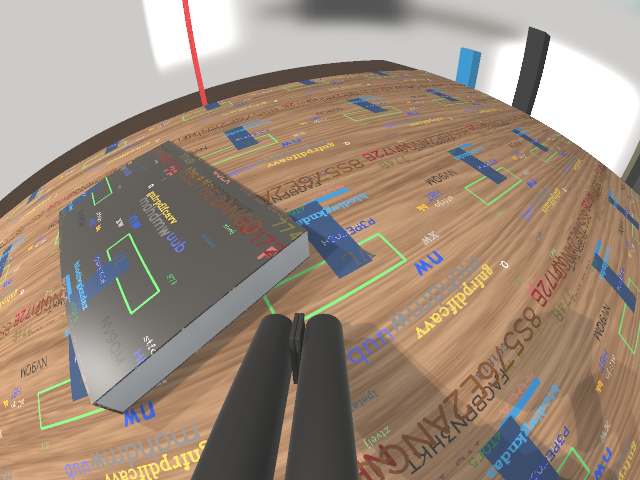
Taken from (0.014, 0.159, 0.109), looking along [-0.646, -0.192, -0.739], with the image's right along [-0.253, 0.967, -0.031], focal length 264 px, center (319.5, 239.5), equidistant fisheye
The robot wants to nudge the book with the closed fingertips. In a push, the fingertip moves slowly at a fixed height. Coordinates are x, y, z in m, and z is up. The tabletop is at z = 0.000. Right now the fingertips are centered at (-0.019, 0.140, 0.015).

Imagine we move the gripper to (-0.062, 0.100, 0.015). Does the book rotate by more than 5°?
Yes.

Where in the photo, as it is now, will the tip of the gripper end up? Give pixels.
(250, 236)

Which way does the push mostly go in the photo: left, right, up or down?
up

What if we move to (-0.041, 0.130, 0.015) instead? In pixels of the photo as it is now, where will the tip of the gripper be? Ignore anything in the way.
(293, 284)

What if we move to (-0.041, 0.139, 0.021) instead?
(312, 279)
